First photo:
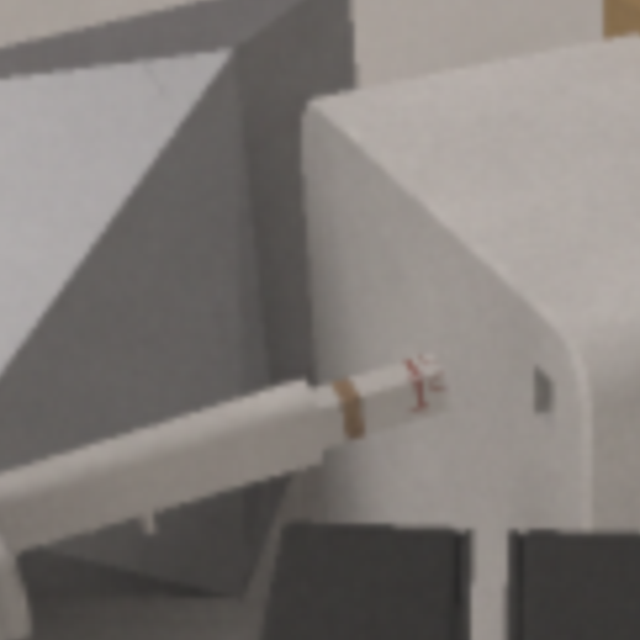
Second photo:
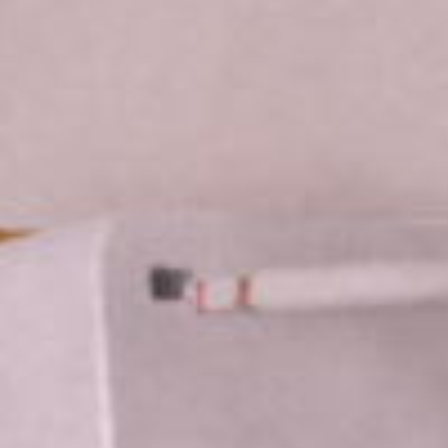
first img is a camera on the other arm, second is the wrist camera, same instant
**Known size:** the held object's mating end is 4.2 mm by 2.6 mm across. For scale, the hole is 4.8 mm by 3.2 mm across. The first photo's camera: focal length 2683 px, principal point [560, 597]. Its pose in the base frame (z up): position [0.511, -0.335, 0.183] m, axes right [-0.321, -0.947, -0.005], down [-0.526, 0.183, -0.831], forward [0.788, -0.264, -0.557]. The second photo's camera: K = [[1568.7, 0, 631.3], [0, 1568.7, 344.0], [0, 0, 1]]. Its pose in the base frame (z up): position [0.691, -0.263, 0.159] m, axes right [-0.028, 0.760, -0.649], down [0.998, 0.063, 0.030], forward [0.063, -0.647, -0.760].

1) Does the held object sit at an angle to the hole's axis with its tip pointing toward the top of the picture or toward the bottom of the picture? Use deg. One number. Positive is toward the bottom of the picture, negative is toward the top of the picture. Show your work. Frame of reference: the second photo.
Tip at [201, 299]
20 mm back along its center line: [356, 289]
If it were straight, that would be at [338, 275]
The difference has a component of 17.0 px toward the bottom of the picture
At about 11.87 px/mm, that's 17.0 / 11.87 = 1.4 mm
Its back end leans asin(1.4 / 20) = 4° that way, so its tip points toward the top of the picture
Final answer: -4
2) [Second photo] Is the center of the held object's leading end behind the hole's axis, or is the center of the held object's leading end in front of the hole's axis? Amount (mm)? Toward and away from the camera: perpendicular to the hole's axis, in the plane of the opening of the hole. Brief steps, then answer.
The second photo: tip at [201, 299], hole at [172, 284]
The first photo: tip at [440, 381], hole at [543, 398]
Let g be the gap along the axis, d the offset away from the second photo's camera, and s the offset downward in the second photo
s ≈ 1.9 mm
In the second photo it looks 2.2 mm out along the axis: 0.56 g + 0.83 d - 0.01 s = 2.2
In the first photo it looks 7.9 mm out along the axis: 0.92 g + 0.16 d + 0.35 s = 7.9
Solving: g = 8.4 mm, d = -3.0 mm
Final answer: In front, 3.0 mm
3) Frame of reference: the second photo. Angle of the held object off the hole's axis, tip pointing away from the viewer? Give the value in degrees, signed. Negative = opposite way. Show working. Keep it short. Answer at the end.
Tip at [201, 299]
20 mm back along its center line: [356, 289]
If it were straight, that would be at [338, 275]
The difference has a component of 15.4 px away from the viewer
At about 9.24 px/mm, that's 15.4 / 9.24 = 1.7 mm
Its back end leans asin(1.7 / 20) = 5° that way, so its tip points toward the viewer
Final answer: -5
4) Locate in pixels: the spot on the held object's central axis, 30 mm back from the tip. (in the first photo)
[88, 488]
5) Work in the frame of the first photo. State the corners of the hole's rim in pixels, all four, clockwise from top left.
[534, 364], [552, 381], [552, 431], [535, 414]
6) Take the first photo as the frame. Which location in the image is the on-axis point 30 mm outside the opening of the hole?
[203, 485]
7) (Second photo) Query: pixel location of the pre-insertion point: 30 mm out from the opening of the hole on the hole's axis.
[373, 246]
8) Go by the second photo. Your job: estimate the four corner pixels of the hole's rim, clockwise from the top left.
[149, 267], [192, 267], [195, 300], [151, 301]
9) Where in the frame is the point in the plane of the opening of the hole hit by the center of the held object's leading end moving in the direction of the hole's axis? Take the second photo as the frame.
[151, 308]
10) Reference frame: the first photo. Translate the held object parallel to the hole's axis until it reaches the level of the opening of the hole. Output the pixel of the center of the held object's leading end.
[530, 359]
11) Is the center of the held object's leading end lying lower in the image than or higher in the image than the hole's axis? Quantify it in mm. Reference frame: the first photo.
Higher, 3.4 mm
